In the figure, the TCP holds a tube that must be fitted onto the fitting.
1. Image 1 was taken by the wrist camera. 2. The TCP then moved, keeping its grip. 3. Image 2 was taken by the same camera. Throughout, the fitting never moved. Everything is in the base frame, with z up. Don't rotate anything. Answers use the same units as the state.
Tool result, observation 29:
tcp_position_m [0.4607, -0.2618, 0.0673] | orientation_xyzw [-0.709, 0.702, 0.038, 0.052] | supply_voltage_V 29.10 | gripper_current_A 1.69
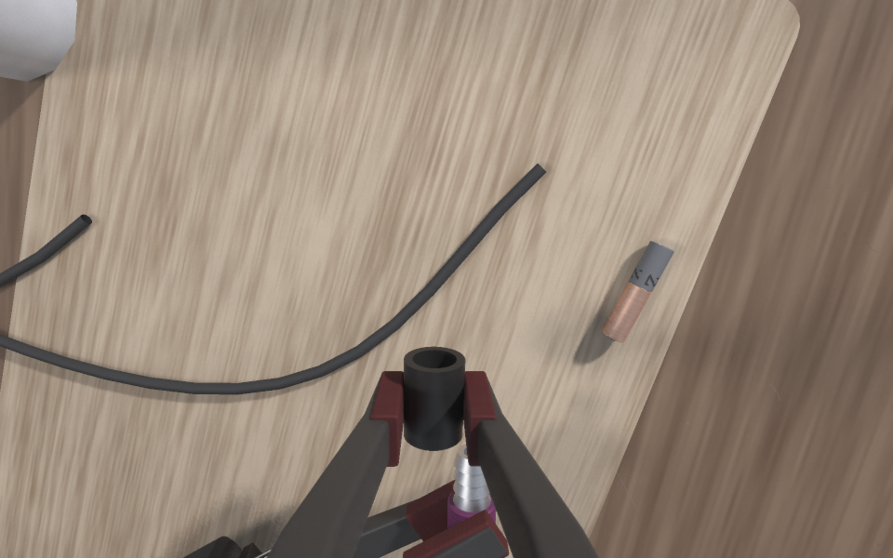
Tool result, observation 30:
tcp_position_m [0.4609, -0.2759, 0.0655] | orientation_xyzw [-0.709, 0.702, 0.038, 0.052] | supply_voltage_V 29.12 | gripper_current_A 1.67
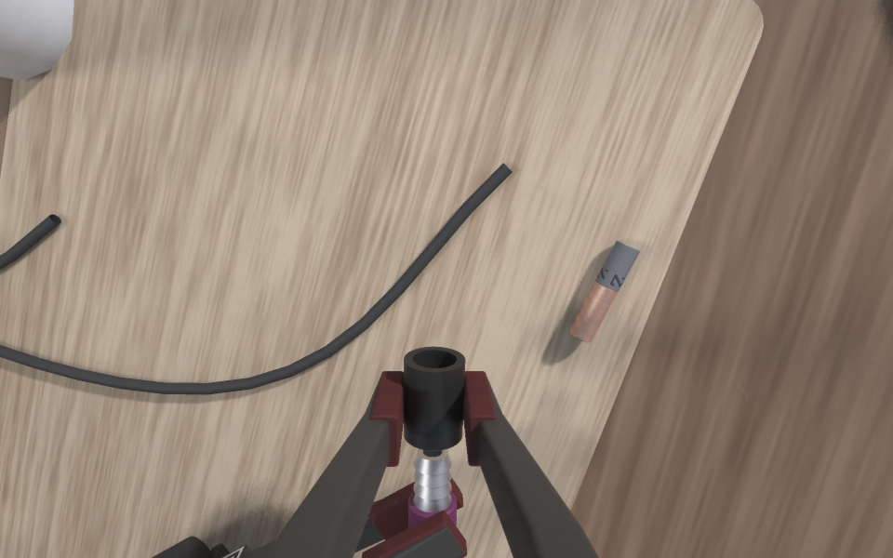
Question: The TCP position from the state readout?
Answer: [0.4609, -0.2759, 0.0655]

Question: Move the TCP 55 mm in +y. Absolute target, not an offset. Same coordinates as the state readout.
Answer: [0.4609, -0.2209, 0.0655]
